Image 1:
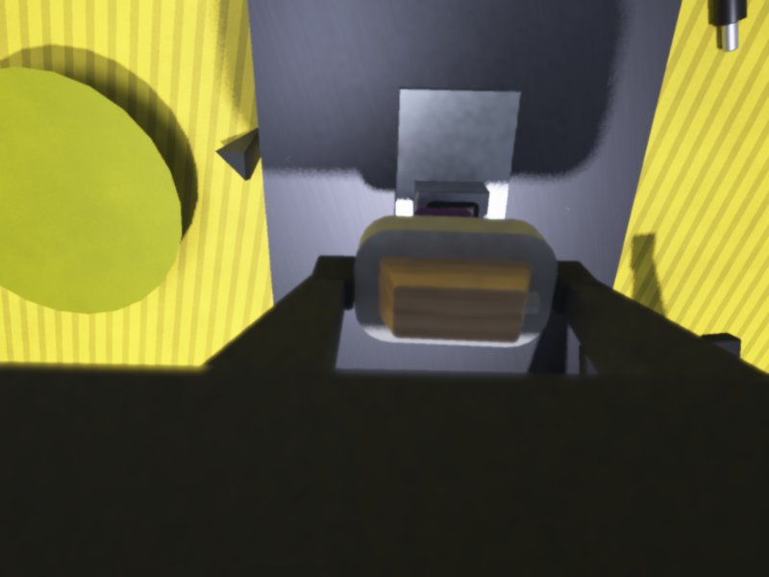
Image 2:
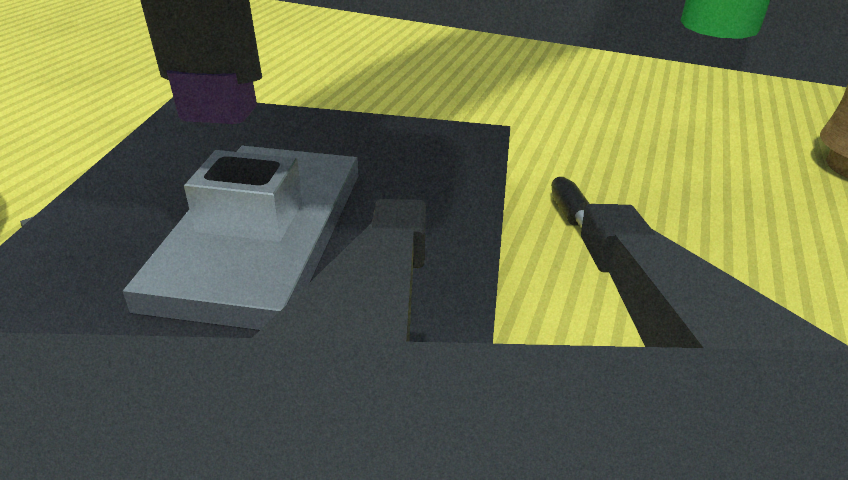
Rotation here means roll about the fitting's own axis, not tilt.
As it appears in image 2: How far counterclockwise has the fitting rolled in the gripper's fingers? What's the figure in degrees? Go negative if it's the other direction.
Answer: 0.0
